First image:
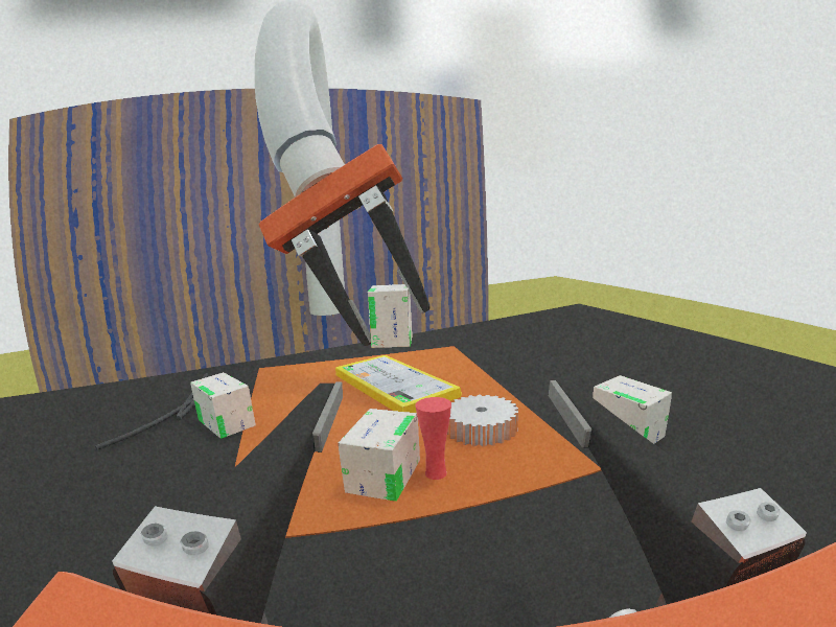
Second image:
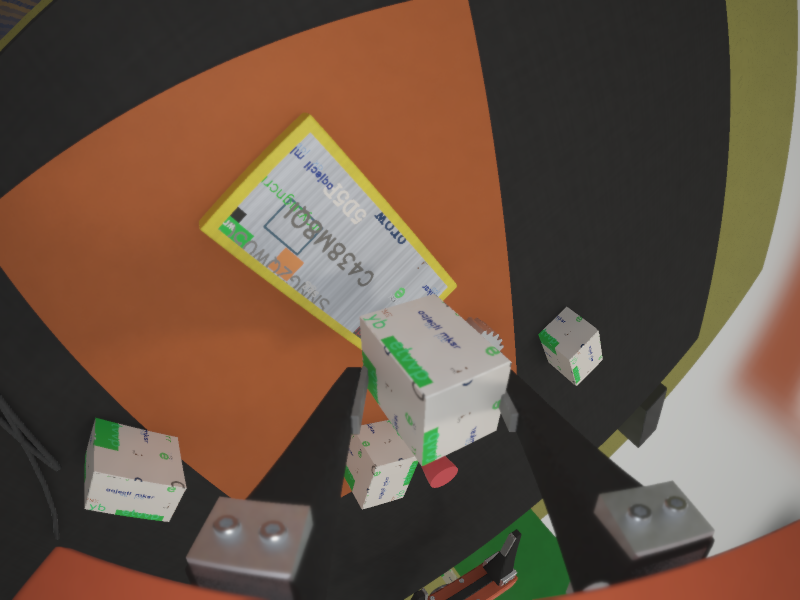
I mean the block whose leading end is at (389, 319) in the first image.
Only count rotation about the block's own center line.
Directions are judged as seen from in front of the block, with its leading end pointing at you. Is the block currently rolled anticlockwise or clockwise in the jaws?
clockwise

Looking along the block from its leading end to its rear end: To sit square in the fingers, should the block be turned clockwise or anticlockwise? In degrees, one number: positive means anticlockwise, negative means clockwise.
+28

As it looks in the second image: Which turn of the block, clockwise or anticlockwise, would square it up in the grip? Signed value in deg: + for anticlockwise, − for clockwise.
-28

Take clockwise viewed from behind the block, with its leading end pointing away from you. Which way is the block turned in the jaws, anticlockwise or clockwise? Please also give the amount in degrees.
anticlockwise, 28°
